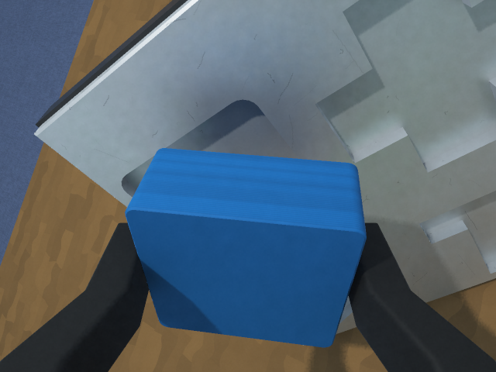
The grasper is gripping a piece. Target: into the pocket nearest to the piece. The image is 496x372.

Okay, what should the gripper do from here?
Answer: Tilt the piece's rear end 8° to the right and 3° nearer to the camera, pivoting on its leading end. Twist it 36° anticlockwise, as seen from its rear end. Shift the piece 9 mm to the left and 11 mm further from the camera. Then guide it straight in.

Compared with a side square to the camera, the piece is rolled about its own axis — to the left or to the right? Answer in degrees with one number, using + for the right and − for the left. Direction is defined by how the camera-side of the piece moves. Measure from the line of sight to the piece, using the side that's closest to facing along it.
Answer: -6

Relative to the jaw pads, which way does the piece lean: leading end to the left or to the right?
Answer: right

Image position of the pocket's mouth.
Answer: (229, 195)

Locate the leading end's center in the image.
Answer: (253, 224)

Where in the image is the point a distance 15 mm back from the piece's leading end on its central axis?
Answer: (247, 259)

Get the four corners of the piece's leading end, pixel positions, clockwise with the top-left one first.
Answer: (154, 146), (360, 162), (329, 283), (179, 266)

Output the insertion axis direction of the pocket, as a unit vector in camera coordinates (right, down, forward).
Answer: [-0.01, -0.64, 0.77]

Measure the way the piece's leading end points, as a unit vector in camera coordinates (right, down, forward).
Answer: [0.13, -0.66, 0.74]

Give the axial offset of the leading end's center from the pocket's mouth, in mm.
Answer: 27 mm

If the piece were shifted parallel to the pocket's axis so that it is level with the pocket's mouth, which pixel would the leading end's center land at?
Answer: (252, 174)

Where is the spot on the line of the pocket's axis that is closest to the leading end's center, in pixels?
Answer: (227, 246)

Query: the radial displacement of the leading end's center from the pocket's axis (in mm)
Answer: 14 mm

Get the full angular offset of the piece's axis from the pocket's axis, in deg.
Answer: 9°
